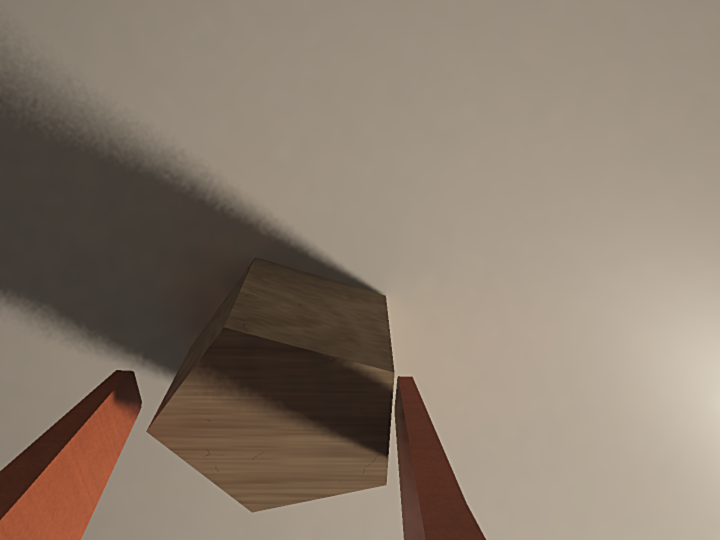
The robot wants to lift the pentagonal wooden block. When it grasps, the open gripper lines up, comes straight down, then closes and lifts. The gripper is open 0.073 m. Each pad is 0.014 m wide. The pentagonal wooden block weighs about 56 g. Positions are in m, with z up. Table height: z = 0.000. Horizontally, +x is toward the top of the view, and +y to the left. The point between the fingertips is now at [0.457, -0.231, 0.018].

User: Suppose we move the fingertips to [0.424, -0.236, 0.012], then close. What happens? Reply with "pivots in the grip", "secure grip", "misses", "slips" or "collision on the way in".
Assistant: slips

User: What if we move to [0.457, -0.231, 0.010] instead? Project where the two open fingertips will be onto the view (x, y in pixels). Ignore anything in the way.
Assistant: [149, 367] and [393, 373]
